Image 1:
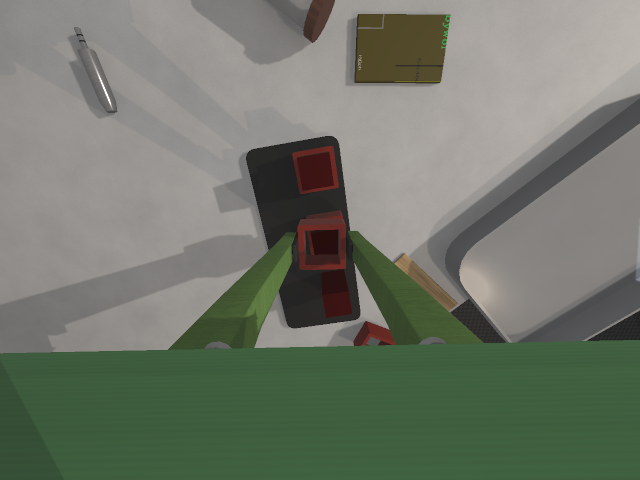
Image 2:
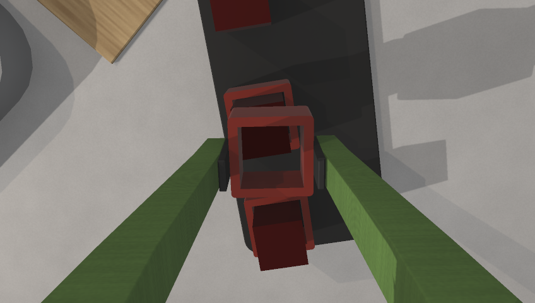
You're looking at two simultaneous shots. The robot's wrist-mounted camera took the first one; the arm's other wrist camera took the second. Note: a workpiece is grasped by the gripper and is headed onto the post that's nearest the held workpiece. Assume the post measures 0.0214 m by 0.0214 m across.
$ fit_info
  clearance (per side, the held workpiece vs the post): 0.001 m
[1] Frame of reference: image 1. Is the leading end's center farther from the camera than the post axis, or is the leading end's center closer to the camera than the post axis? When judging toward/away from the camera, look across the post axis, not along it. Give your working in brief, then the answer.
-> Image 1: leading end at (322,239), post at (327,244)
Image 2: leading end at (271,143), post at (261,131)
Let g be the gap along the axis, d the offset away from image 1's camera, and s the offset to the right in image 1
s ≈ -3.6 mm
In image 1 it looks -4.2 mm out along the axis: 0.34 g + 0.94 d + 0.03 s = -4.2
In image 2 it looks 4.5 mm out along the axis: 0.22 g - 0.96 d + 0.17 s = 4.5
Solving: g = 1.6 mm, d = -4.9 mm
Answer: closer
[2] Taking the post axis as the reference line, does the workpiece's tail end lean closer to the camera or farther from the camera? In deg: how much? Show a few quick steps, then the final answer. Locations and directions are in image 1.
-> Leading end at (322,239)
10 mm back along its center line: (322,243)
If it were straight, that would be at (322,243)
The difference has a component of 0.4 px closer to the camera
At about 1.39 px/mm, that's 0.4 / 1.39 = 0.3 mm
Its tail end leans asin(0.3 / 10) = 2° that way, so its leading end points farther from the camera
Answer: 2° closer
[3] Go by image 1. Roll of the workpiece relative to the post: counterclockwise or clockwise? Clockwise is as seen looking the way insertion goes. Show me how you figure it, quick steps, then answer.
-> Across its leading end, its midline runs from (300,239) to (343,238)
Matched to the post, that would run from (301,242) to (343,236)
So it's rolled about 8° clockwise
Answer: clockwise
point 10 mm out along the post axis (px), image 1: (328,249)
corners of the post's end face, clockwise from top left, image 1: (310,233), (340,228), (344,255), (315,260)
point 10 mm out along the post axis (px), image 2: (260,137)
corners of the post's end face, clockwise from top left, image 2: (230,109), (283,101), (291,152), (239,160)
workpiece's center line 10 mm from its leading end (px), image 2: (271,150)
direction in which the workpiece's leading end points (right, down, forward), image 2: [0.00, -0.29, 0.96]
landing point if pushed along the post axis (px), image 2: (271,142)
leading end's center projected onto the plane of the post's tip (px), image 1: (322,238)
